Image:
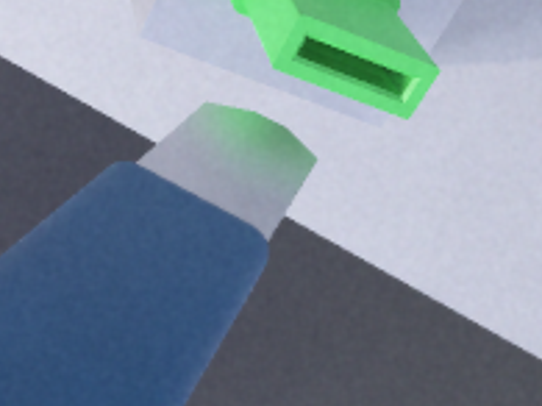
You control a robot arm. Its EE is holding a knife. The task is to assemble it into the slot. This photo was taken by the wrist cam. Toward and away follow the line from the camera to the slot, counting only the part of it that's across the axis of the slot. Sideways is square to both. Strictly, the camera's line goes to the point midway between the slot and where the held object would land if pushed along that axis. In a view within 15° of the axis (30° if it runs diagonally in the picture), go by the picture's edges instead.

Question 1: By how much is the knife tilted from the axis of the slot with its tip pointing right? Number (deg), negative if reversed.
13.9

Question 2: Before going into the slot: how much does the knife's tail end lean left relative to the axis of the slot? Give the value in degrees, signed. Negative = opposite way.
13.9

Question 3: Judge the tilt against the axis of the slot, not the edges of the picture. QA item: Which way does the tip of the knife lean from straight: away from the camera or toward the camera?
The tip leans 22.2° away from the camera.

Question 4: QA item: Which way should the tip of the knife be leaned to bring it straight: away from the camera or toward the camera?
The tip should be leaned 22.2° toward the camera.
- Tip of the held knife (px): [269, 121]
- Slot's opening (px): [356, 68]
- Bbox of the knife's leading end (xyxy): [252, 111, 287, 132]
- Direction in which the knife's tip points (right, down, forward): [0.38, -0.40, 0.83]
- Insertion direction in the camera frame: [-0.02, -0.61, 0.80]
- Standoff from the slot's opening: 18.2 mm
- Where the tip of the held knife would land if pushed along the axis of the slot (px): [250, 73]
